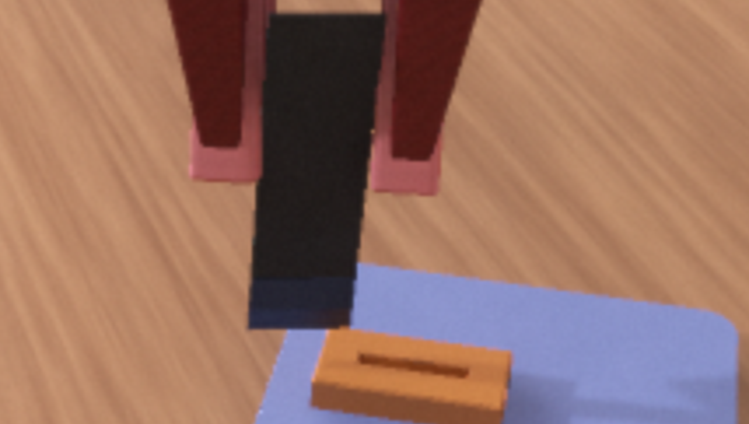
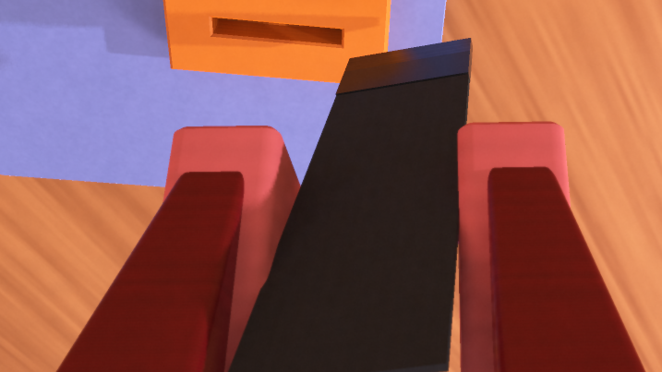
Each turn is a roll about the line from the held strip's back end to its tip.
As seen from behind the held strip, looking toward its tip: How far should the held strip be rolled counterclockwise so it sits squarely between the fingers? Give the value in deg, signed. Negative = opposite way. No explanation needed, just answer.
-10.7
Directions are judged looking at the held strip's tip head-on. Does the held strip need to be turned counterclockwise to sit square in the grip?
Yes
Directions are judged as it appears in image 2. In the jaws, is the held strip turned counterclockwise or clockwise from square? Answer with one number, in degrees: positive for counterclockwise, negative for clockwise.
10.7
